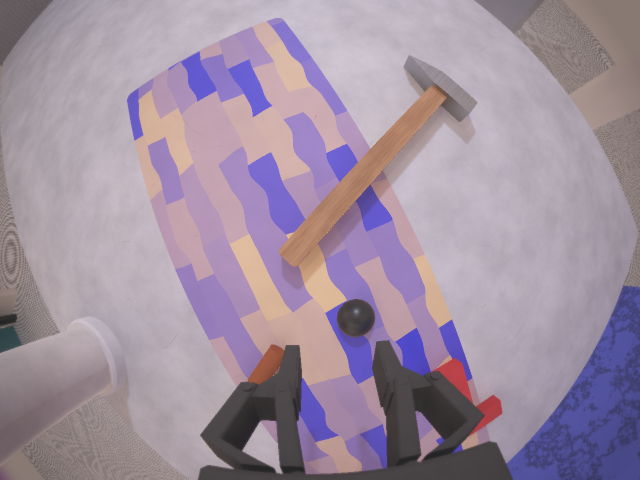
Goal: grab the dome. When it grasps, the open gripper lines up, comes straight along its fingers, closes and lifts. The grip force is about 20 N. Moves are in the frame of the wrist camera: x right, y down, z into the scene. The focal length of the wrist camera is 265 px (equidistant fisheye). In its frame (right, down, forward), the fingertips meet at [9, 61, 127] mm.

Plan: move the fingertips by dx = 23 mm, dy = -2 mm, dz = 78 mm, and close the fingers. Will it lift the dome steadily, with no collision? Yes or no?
Yes

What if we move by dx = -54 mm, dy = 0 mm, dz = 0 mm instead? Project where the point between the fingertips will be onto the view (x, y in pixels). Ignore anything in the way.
[236, 354]

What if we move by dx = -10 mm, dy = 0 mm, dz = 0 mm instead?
[317, 358]

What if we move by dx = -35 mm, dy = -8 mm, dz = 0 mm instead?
[269, 343]

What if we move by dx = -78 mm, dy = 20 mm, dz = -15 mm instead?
[190, 392]

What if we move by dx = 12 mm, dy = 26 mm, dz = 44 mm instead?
[350, 364]
